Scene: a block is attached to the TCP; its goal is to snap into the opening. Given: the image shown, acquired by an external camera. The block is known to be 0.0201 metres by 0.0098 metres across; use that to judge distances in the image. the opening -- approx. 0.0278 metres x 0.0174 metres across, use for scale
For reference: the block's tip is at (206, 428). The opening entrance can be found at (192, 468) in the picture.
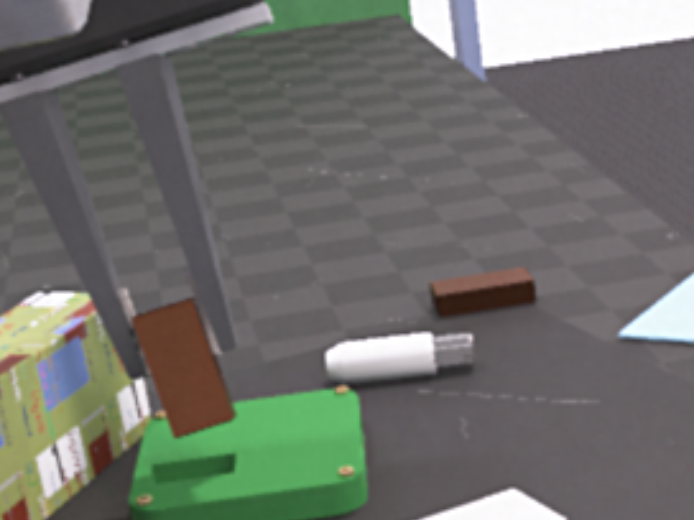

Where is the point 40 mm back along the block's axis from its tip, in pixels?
(164, 310)
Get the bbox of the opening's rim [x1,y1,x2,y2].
[147, 452, 236, 485]
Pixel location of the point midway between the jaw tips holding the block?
(185, 364)
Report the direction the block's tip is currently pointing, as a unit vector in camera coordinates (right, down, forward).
[0.30, 0.94, 0.15]
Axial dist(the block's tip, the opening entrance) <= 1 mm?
no
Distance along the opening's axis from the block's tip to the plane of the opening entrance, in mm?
11.9 mm
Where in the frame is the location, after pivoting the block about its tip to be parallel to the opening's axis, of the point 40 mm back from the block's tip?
(184, 311)
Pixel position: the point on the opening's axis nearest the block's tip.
(186, 434)
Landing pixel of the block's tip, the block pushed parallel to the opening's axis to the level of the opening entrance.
(212, 461)
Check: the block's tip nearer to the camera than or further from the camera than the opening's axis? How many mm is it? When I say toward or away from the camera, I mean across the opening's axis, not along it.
Hard to tell from this view: probably between 0.0 mm and 10.0 mm further. I'd look again from closer, or from another side.
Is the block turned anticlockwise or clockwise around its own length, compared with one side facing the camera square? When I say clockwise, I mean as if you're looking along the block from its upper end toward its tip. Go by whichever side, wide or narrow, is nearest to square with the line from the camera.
clockwise
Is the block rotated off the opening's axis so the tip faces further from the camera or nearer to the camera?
nearer
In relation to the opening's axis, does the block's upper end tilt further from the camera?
yes
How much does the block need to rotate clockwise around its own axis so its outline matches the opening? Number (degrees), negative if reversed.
-1.4
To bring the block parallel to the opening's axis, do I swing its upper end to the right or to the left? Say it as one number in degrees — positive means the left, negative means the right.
-8.4
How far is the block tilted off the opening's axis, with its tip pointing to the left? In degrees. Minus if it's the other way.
-8.4
